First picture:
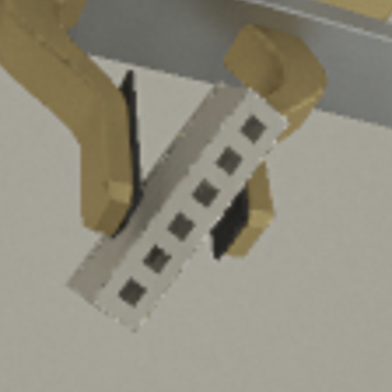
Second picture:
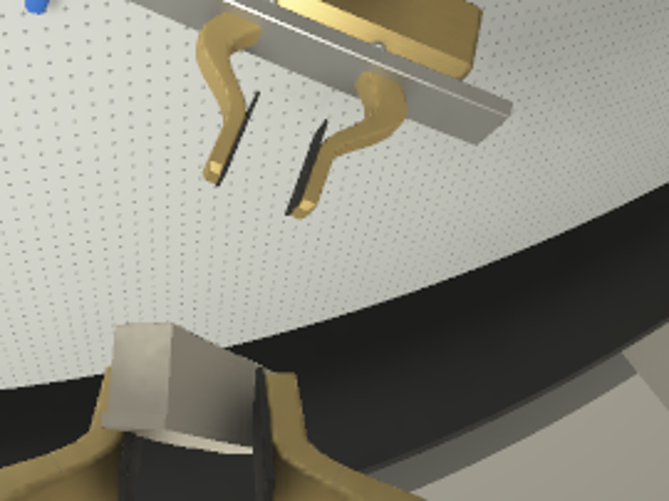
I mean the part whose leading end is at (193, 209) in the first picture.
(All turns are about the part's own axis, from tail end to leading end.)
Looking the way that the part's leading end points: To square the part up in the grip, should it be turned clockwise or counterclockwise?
Clockwise
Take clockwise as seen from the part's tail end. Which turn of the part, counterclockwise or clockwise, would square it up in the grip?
Clockwise
